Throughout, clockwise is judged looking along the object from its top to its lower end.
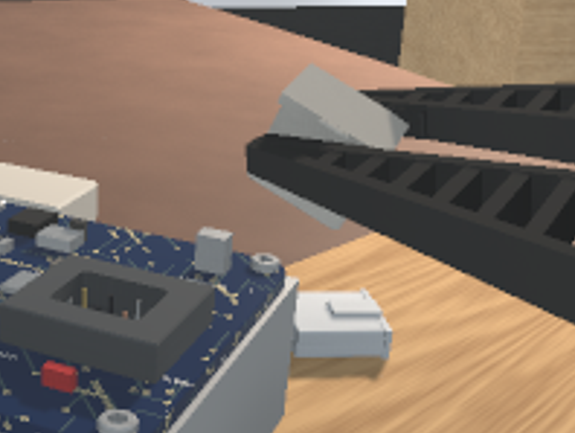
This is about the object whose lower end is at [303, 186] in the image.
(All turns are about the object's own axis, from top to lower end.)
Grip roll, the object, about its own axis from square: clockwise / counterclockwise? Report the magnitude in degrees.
Counterclockwise, 11°
